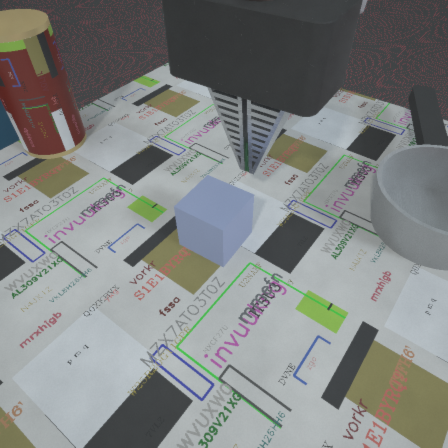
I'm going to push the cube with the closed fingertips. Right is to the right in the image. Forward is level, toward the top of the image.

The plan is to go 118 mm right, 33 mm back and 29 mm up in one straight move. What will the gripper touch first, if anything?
Nothing
